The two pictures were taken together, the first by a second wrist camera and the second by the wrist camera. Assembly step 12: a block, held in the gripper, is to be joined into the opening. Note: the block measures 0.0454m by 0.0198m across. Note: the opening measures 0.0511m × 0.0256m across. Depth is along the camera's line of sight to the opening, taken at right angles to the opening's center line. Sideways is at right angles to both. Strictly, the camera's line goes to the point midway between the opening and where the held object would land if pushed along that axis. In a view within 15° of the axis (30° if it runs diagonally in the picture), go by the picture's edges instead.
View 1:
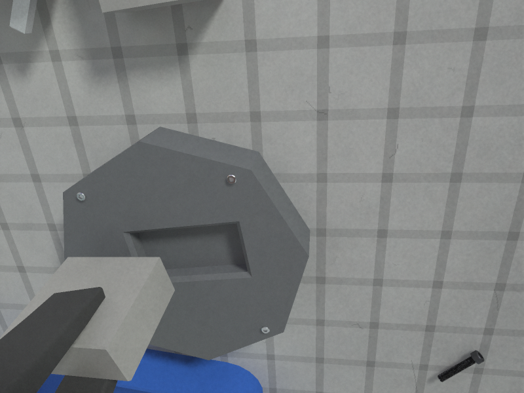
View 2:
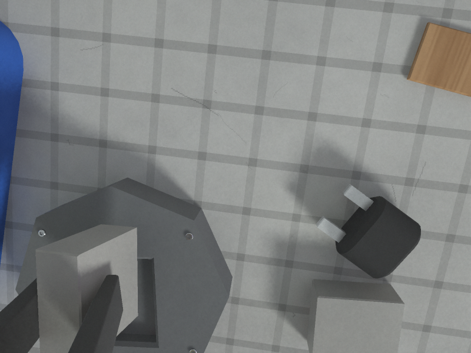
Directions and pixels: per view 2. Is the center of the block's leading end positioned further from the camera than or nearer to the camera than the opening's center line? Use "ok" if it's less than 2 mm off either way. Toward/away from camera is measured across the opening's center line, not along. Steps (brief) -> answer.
View 2: leading end at (120, 269), opening at (130, 303)
View 1: leading end at (121, 272), opening at (187, 254)
Let g be the gap along the axis, d the offset away from view 2's camera, and s the offset to the right in view 2
s ≈ -14.8 mm
In view 2 it looks -10.5 mm out along the axis: 0.61 g + 0.79 d + 0.05 s = -10.5
In view 1 it looks -21.5 mm across the axis (right is positive): 1.0 d - 0.02 s = -21.5
Solving: g = 12.2 mm, d = -21.8 mm
Answer: Nearer
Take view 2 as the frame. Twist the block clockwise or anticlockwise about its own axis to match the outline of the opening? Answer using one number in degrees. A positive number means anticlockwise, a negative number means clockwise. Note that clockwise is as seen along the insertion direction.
1
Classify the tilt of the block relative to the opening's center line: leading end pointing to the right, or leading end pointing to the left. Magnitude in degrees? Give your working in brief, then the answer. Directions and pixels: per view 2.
Leading end at (120, 269)
30 mm back along its center line: (80, 295)
If it were straight, that would be at (91, 302)
The difference has a component of 13.6 px to the left
At about 2.41 px/mm, that's 13.6 / 2.41 = 5.6 mm
Its back end leans asin(5.6 / 30) = 11° that way, so its leading end points to the right
Answer: Right, 11°
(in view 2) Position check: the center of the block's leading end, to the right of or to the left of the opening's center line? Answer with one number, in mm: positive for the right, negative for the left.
-14.8
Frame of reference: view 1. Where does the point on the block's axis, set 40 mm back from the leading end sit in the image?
(67, 354)
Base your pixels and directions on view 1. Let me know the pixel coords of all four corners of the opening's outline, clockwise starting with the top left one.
(127, 235), (235, 225), (247, 274), (144, 280)
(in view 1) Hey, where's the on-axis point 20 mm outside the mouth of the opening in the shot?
(172, 282)
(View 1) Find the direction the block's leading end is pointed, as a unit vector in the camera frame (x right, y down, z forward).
[0.19, -0.58, 0.79]
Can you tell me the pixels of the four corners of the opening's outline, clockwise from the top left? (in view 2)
(104, 259), (150, 260), (155, 344), (111, 342)
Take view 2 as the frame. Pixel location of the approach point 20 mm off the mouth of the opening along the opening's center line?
(115, 325)
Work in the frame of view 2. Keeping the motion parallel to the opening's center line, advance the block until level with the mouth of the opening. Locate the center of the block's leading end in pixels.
(129, 258)
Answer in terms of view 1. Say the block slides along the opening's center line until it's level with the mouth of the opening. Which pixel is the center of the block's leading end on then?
(134, 256)
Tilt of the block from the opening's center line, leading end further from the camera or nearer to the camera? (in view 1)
Nearer
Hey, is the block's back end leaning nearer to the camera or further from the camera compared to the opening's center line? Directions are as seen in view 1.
Further
